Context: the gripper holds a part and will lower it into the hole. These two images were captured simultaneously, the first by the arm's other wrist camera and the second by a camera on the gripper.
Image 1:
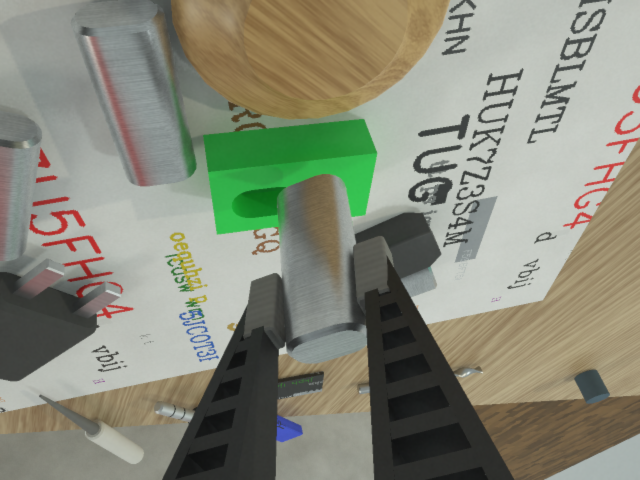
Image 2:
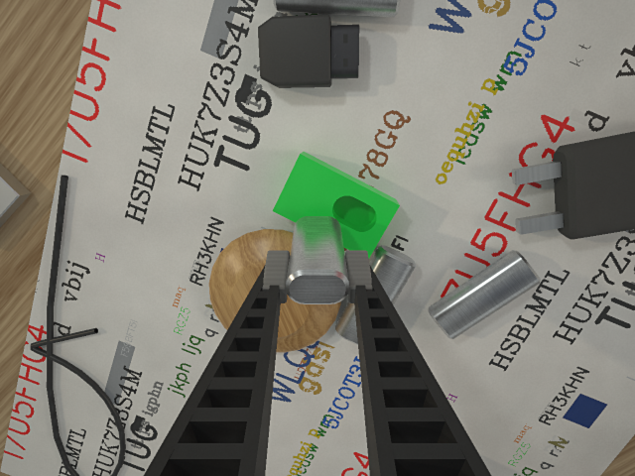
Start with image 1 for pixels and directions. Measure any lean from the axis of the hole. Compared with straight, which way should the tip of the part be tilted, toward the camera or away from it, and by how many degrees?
Toward the camera, 5°
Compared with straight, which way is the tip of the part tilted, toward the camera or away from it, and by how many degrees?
Away from the camera, 5°
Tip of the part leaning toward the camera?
No
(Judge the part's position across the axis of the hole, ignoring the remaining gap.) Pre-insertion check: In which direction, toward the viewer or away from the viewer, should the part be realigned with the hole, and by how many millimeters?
Away from the viewer, 9.1 mm
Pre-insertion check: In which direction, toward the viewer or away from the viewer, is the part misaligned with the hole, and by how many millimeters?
Toward the viewer, 9.1 mm
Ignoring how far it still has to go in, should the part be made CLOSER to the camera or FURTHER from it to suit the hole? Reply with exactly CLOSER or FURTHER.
FURTHER
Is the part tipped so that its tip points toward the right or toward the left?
Its tip points toward the right.
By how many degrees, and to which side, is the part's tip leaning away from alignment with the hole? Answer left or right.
6 degrees, right
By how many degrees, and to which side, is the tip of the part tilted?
6° to the right
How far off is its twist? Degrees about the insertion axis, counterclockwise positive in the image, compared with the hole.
+26
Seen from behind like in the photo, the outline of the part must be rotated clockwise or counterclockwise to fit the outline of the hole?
clockwise
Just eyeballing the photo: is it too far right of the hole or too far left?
It's too far right.
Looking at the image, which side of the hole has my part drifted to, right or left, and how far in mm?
Right, 13.2 mm
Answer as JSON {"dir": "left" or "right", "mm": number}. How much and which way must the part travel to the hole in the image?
{"dir": "left", "mm": 13.2}
